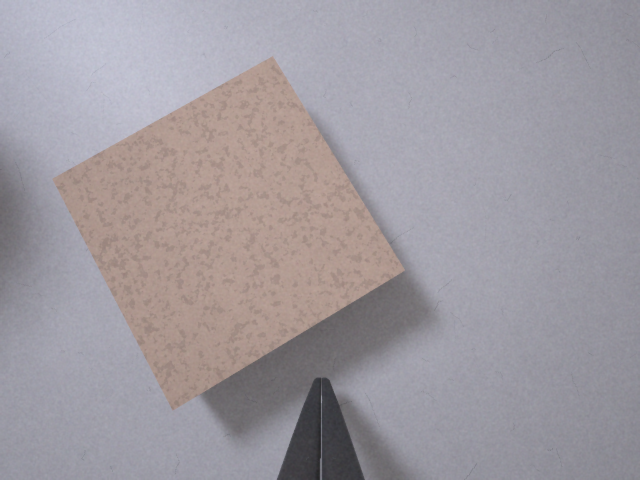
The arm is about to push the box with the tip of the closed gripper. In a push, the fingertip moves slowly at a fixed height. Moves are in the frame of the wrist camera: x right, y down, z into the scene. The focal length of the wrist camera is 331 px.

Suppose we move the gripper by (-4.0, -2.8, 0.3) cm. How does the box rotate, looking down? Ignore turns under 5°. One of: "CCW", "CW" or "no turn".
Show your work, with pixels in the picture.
The push goes from (321, 381) to (219, 307).
In the picture, it goes mostly left.
The center of mass is at (233, 227).
The push's line passes below the center of mass.
Pushing left, below the center of mass, turns it clockwise.
Answer: CW

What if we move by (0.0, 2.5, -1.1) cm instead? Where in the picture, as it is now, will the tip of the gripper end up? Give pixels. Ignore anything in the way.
(321, 465)

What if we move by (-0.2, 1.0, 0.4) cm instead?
(315, 400)

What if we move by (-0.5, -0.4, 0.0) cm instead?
(308, 369)

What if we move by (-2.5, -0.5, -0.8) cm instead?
(251, 376)
